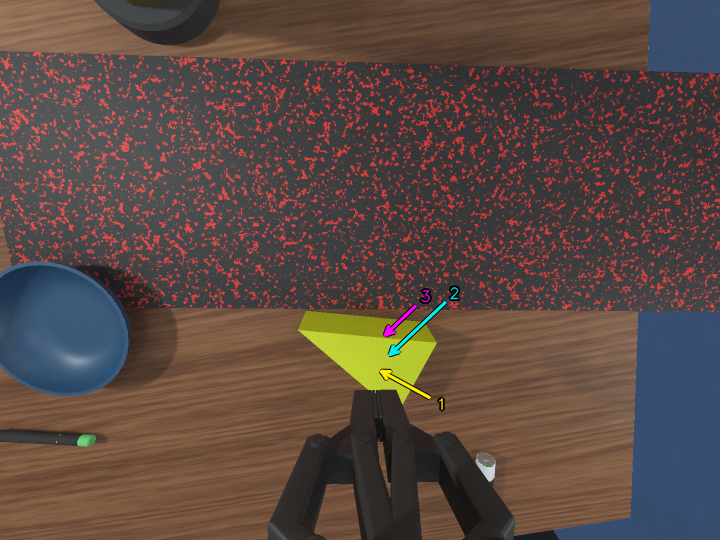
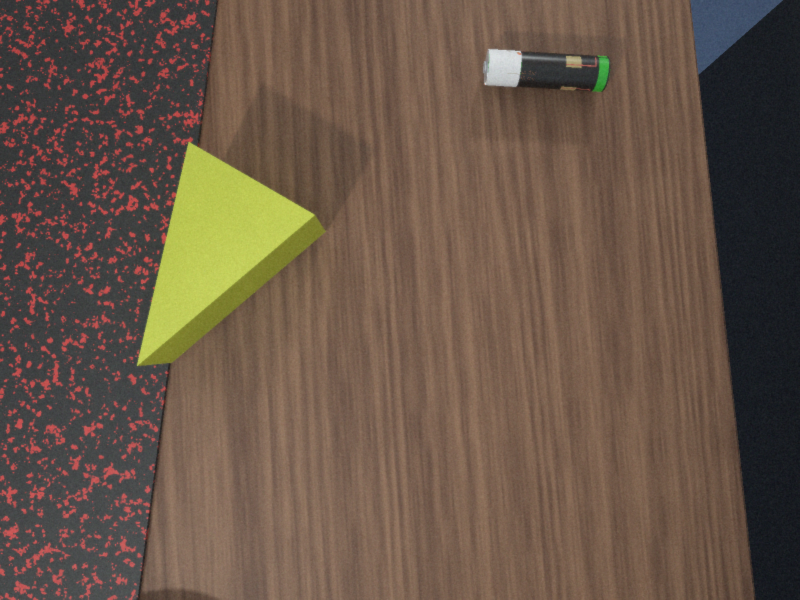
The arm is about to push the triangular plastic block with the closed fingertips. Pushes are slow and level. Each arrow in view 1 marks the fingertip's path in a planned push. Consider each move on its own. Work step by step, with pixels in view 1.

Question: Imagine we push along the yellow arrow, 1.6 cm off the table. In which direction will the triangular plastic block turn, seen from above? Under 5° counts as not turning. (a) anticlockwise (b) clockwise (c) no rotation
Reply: Center of mass: [376, 350]
Path: [429, 397] to [381, 371]
Looking along the push, its line passes 1.7 cm left of the center of mass.
Pushing on the left turns it clockwise.
Answer: b

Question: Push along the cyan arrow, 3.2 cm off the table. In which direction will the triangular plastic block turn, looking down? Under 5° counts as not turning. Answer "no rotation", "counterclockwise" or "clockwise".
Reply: Center of mass: [376, 350]
Path: [444, 302] to [390, 354]
Looking along the push, its line passes 0.6 cm left of the center of mass.
Pushing on the left turns it clockwise.
Answer: clockwise
